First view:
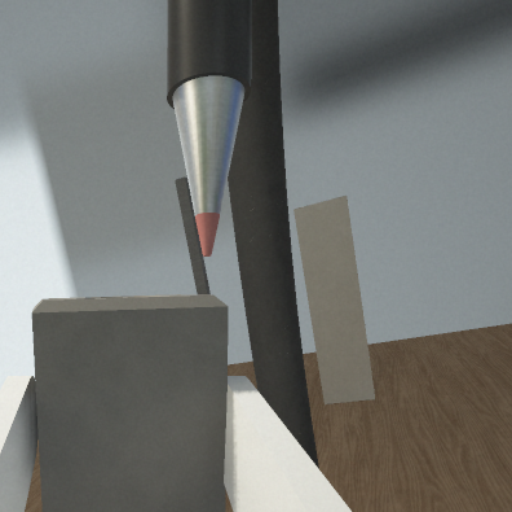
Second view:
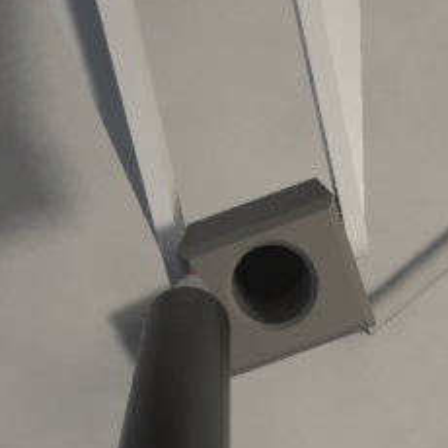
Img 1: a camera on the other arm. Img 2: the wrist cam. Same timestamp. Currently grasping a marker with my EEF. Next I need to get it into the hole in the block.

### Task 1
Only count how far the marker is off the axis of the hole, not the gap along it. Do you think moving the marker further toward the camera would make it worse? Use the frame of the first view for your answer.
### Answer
Yes
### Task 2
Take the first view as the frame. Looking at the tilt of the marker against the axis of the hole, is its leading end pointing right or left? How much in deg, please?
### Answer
1° left
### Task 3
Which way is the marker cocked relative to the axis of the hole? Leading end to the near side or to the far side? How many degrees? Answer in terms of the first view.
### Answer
9° to the near side
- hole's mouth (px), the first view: [125, 296]
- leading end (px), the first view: [207, 255]
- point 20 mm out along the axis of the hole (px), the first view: [123, 200]
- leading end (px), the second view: [193, 273]
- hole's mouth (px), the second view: [272, 286]
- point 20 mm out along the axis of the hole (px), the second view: [275, 303]
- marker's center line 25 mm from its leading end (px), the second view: [188, 314]
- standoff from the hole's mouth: 7.7 mm
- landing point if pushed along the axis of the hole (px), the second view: [194, 267]
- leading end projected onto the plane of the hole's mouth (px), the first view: [207, 295]
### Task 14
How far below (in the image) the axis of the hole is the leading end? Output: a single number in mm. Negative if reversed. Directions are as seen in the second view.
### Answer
-4.6
